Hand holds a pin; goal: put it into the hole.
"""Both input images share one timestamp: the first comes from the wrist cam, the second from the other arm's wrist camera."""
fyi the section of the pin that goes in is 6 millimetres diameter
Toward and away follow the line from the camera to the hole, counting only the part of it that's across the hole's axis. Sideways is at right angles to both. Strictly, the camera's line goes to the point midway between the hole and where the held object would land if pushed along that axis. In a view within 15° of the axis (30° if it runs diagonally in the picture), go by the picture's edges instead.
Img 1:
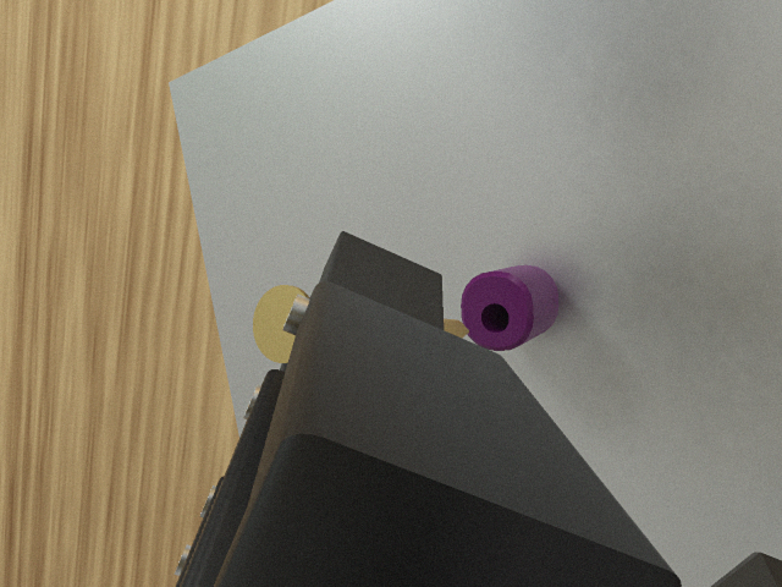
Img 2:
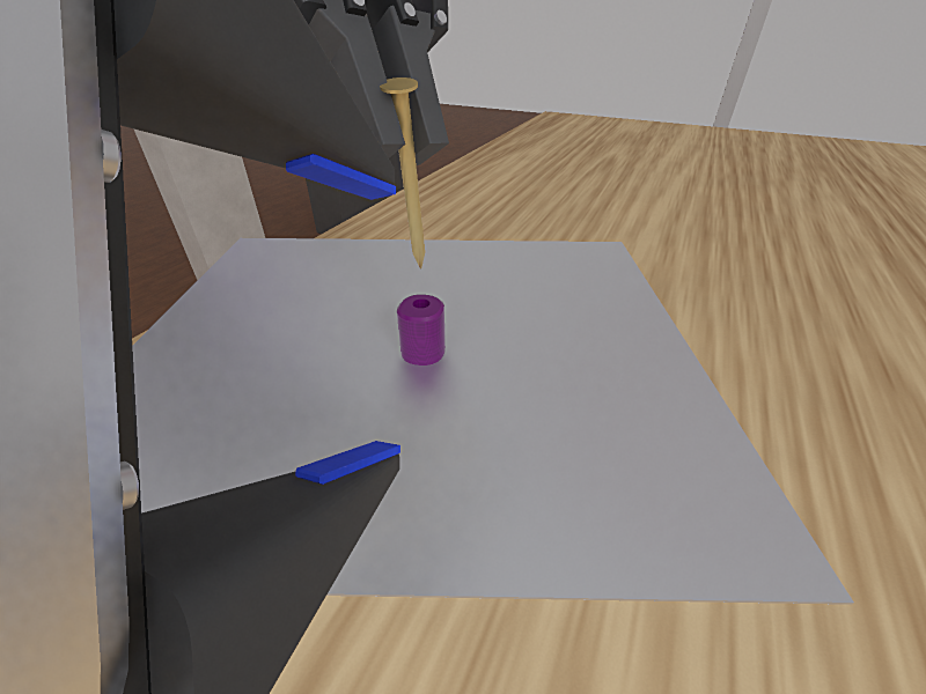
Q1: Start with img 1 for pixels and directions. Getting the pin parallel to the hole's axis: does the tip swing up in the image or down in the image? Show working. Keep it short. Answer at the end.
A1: Tip at (467, 331)
50 mm back along its center line: (372, 327)
If it were straight, that would be at (372, 369)
The difference has a component of 39.3 px up in the image
At about 4.85 px/mm, that's 39.3 / 4.85 = 8.1 mm
Its rear end leans asin(8.1 / 50) = 9° that way, so its tip points down in the image
=> up
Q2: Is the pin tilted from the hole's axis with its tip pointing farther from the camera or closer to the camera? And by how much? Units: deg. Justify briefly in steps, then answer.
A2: Tip at (467, 331)
50 mm back along its center line: (372, 327)
If it were straight, that would be at (372, 369)
The difference has a component of 12.9 px closer to the camera
At about 4.03 px/mm, that's 12.9 / 4.03 = 3.2 mm
Its rear end leans asin(3.2 / 50) = 4° that way, so its tip points farther from the camera
=> farther, 4°
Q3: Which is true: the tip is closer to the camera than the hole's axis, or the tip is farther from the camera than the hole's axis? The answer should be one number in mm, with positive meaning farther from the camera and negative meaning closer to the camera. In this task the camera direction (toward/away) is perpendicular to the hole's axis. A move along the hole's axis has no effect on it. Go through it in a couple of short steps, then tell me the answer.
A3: Img 1: tip at (467, 331), hole at (495, 318)
Img 2: tip at (420, 268), hole at (421, 303)
Let g be the gap along the axis, d the offset away from img 1's camera, and s the offset downward in img 1
s ≈ 0.6 mm
In img 1 it looks 8.2 mm out along the axis: 0.38 g + 0.93 d = 8.2
In img 2 it looks 16.8 mm out along the axis: 0.85 g + 0.05 d + 0.53 s = 16.8
Solving: g = 19.3 mm, d = 0.9 mm
=> 0.9
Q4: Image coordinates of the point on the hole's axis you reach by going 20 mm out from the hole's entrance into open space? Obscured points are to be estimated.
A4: (469, 328)
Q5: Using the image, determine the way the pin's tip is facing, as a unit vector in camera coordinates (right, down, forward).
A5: [0.50, 0.06, 0.86]
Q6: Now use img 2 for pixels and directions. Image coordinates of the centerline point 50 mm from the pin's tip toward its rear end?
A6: (408, 165)
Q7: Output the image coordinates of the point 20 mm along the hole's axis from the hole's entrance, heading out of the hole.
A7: (418, 267)
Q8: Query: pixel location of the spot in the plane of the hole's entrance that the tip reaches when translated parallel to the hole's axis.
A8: (422, 302)
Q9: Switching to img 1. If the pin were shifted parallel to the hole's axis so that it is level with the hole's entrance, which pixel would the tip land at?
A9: (493, 321)
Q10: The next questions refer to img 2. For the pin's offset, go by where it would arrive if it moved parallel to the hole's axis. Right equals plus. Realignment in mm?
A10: -0.8 mm
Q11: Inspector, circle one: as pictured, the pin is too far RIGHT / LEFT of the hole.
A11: Right
